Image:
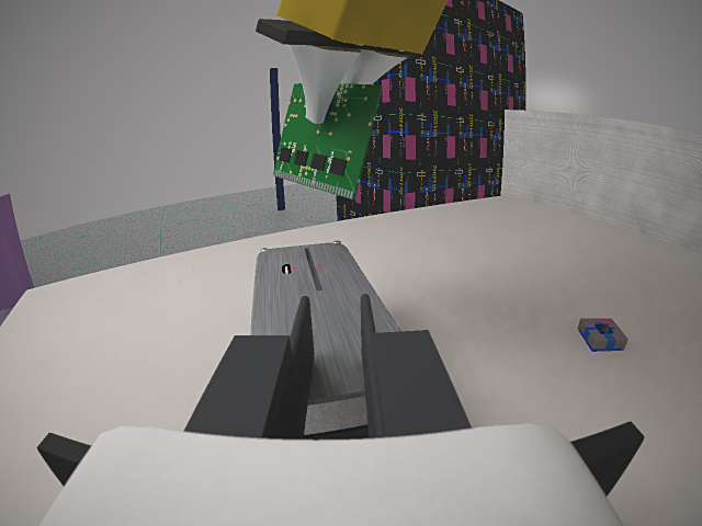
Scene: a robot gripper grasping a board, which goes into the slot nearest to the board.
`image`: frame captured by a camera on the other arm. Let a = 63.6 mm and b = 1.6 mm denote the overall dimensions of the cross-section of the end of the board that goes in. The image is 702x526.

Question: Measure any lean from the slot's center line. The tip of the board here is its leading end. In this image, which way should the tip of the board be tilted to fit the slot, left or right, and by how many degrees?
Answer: Right, 15 degrees
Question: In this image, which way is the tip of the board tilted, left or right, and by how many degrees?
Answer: Left, 15 degrees
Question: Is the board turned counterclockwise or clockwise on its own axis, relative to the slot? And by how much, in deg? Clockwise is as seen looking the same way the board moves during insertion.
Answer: 38 deg counterclockwise
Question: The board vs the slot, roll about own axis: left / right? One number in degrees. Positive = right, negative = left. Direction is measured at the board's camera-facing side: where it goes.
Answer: 38
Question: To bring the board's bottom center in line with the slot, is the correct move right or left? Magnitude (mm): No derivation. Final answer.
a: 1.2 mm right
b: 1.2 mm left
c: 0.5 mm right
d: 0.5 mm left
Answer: b
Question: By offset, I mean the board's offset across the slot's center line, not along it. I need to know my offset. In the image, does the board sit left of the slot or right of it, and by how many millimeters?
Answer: Right of it, 1.2 mm
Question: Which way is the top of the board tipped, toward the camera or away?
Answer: away
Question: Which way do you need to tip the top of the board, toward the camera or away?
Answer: toward
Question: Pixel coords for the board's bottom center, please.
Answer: (309, 186)
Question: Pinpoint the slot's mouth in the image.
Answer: (312, 266)
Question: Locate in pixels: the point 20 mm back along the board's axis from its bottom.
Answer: (317, 150)
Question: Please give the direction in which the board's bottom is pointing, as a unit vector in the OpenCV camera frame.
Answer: [-0.23, 0.93, 0.27]
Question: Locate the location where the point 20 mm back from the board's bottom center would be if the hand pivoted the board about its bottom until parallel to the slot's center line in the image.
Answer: (307, 149)
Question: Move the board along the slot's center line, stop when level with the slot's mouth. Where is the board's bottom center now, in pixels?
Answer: (314, 265)
